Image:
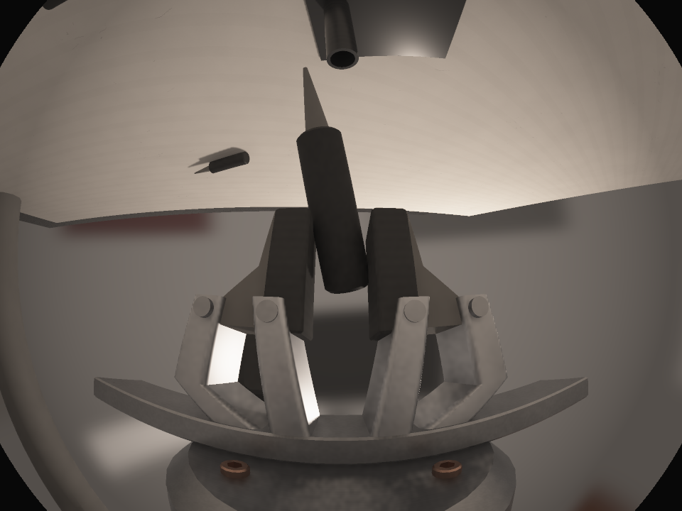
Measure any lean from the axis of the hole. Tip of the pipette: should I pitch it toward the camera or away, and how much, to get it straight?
Away, 6°

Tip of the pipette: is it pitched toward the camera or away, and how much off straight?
Toward, 6°

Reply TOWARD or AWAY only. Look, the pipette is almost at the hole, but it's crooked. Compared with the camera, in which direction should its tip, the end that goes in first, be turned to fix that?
AWAY

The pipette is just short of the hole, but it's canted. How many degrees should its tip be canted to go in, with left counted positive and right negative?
-7°

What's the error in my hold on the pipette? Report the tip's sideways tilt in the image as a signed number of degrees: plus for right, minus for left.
-7°

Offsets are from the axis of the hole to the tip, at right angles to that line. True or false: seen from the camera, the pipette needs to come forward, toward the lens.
False

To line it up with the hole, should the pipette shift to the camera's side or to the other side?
the other side

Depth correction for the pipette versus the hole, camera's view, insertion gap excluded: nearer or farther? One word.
farther

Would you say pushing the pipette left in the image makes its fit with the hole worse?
Yes
